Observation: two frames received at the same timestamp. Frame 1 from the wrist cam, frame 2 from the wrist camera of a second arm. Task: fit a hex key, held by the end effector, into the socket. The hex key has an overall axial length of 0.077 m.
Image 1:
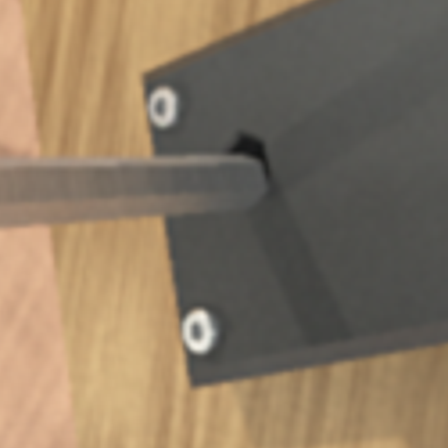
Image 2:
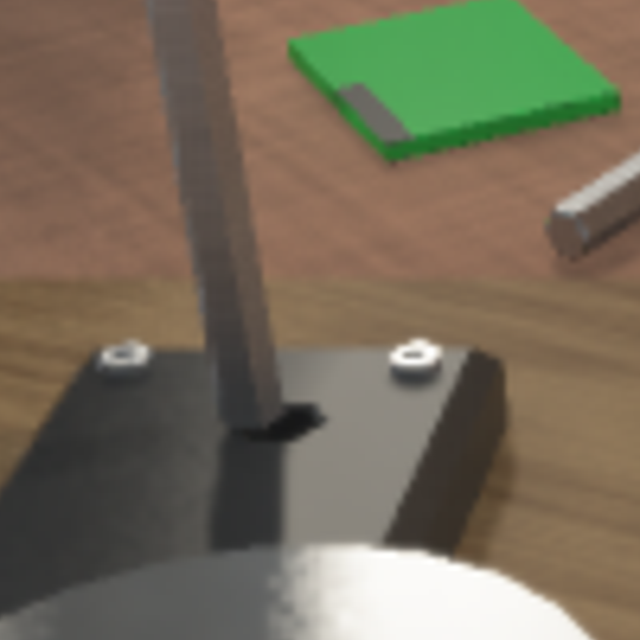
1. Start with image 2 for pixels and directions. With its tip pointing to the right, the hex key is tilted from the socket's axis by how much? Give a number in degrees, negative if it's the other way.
2.1
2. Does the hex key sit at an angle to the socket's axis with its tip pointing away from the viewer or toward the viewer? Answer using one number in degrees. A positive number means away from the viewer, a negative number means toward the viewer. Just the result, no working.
3.8
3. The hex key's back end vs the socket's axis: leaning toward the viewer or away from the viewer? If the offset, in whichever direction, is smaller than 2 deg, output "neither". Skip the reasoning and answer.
toward
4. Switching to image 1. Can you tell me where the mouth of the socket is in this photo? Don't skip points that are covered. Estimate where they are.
[244, 163]
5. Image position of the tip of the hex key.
[248, 181]
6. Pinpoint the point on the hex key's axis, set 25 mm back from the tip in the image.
[41, 191]
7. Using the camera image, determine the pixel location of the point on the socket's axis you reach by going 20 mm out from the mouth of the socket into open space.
[77, 167]
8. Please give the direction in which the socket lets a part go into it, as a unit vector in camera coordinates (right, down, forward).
[0.56, 0.07, 0.83]
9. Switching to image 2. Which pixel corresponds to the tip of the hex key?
[252, 417]
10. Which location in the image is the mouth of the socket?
[282, 421]
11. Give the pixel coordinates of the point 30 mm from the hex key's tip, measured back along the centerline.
[190, 57]
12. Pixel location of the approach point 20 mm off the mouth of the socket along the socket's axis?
[251, 176]
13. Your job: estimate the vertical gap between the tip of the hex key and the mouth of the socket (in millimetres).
0.8 mm
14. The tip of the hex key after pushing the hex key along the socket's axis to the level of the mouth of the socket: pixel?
[253, 427]
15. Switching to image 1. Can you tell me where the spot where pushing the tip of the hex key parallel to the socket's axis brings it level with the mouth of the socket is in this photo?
[254, 181]
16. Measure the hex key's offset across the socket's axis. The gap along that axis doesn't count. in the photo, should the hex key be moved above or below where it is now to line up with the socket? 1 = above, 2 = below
1
